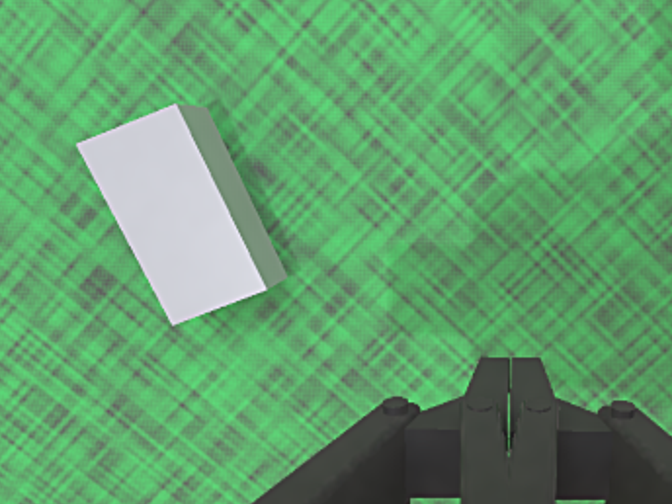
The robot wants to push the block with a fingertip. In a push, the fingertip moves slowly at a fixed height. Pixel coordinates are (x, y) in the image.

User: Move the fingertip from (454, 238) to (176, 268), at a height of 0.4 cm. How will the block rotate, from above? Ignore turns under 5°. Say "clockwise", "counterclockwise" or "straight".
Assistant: clockwise
